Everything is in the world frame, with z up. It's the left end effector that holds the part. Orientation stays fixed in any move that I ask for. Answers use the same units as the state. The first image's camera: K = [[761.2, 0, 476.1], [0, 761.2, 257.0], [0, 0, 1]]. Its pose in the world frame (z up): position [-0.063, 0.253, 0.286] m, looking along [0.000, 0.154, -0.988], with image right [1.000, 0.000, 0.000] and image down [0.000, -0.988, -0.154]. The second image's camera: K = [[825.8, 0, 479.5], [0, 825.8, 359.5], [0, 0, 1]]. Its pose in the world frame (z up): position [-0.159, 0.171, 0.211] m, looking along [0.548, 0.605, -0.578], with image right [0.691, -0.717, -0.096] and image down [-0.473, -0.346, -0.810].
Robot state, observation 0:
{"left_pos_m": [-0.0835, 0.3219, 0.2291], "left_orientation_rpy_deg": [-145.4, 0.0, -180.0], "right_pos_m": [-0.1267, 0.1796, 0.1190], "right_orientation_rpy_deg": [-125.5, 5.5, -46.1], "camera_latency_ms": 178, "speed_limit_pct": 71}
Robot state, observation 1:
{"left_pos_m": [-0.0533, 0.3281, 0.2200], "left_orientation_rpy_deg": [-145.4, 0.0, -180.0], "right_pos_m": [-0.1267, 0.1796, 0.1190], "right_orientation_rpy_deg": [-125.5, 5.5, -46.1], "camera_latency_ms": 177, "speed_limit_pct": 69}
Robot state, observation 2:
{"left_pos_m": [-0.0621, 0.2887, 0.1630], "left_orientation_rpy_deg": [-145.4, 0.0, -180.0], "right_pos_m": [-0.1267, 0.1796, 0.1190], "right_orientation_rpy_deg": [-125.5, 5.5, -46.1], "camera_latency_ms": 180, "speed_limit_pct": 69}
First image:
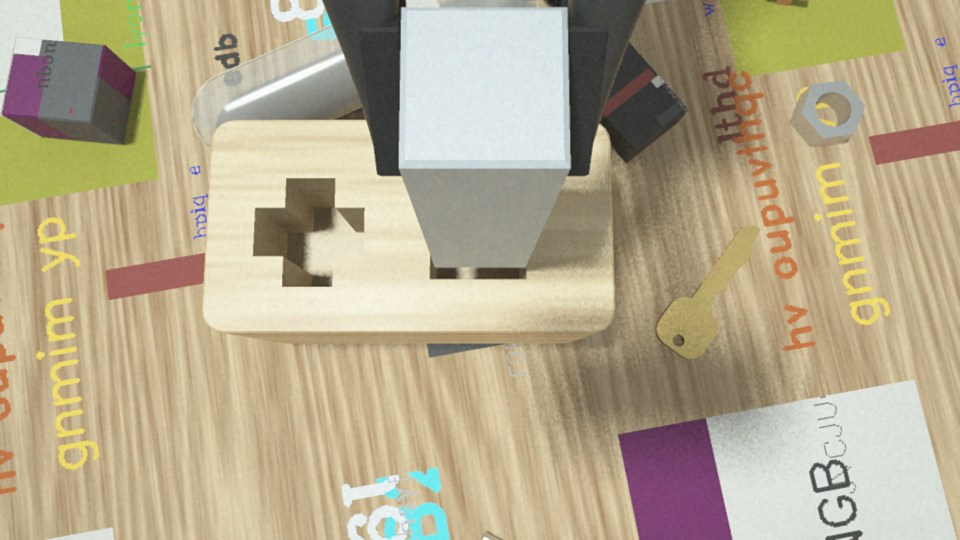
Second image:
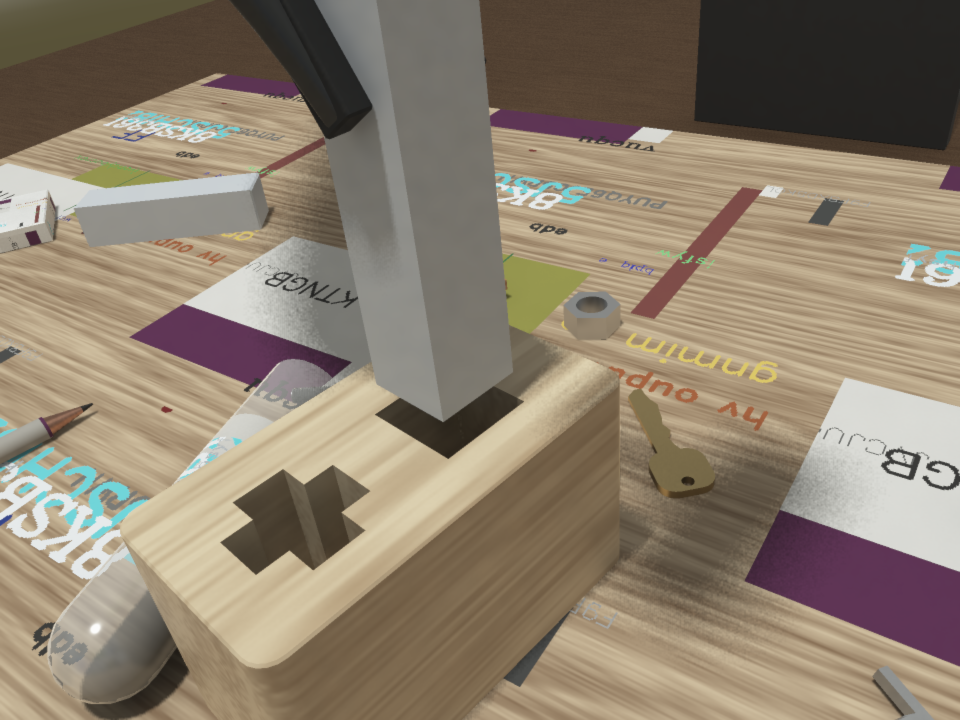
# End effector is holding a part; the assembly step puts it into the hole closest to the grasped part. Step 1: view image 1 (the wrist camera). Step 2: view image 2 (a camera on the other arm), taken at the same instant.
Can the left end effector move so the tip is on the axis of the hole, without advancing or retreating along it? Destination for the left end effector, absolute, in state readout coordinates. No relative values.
[-0.0626, 0.2881, 0.1630]
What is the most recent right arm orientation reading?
[-125.5, 5.5, -46.1]
